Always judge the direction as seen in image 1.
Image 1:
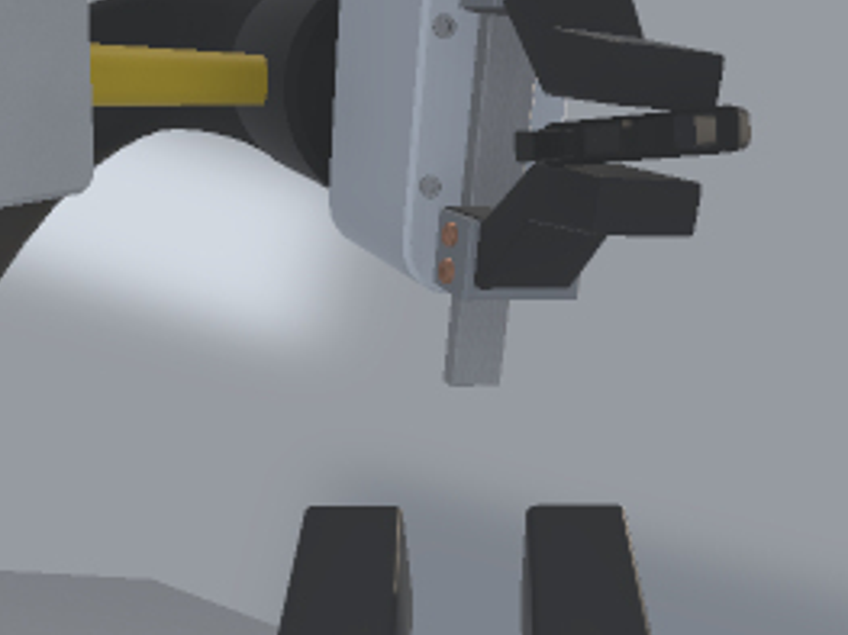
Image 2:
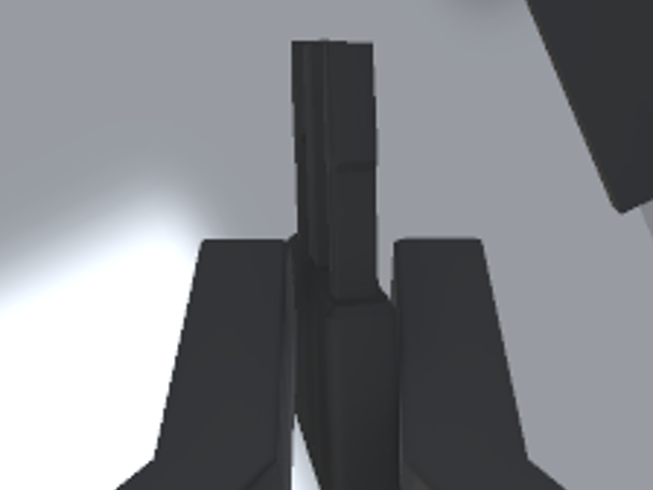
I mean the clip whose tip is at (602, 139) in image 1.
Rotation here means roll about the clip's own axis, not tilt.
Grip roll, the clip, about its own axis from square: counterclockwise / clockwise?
counterclockwise

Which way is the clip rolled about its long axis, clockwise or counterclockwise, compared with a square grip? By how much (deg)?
counterclockwise, 11.9°
